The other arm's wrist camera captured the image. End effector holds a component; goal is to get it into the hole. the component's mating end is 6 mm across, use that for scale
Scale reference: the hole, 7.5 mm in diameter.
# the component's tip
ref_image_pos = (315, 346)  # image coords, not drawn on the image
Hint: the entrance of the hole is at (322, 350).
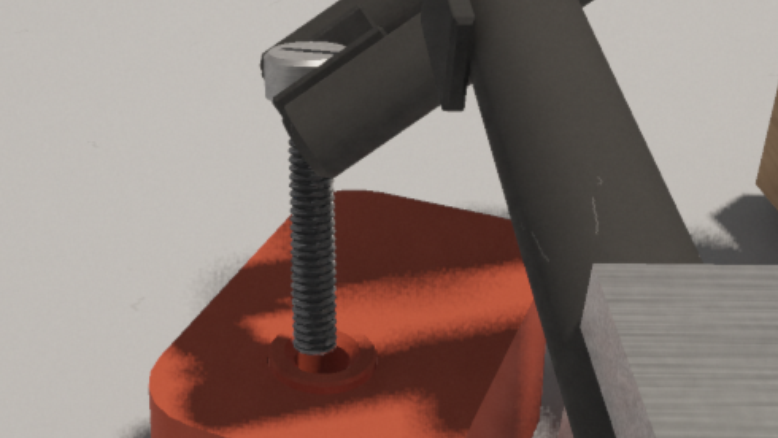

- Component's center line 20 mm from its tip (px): (311, 204)
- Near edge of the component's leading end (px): (314, 356)
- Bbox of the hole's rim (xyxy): [294, 334, 350, 367]
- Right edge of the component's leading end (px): (336, 346)
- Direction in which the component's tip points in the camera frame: [0.03, 0.98, 0.21]
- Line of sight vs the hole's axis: 55°
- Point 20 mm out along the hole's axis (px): (322, 219)
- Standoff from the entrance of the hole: 1.8 mm
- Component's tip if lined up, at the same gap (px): (322, 339)
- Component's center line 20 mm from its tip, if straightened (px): (315, 213)

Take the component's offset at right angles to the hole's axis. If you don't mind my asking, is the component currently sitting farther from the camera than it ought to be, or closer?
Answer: closer

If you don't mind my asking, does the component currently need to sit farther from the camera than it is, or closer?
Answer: farther

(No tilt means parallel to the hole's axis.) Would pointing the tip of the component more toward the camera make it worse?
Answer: Yes

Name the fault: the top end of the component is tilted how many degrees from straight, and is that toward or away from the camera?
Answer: 8 degrees away from the camera

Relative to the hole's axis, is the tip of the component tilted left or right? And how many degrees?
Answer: 1° right

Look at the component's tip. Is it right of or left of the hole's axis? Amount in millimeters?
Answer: 1.0 mm left

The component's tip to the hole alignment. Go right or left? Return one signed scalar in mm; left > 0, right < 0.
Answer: -1.0
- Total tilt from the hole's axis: 8°
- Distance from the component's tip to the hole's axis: 1.9 mm
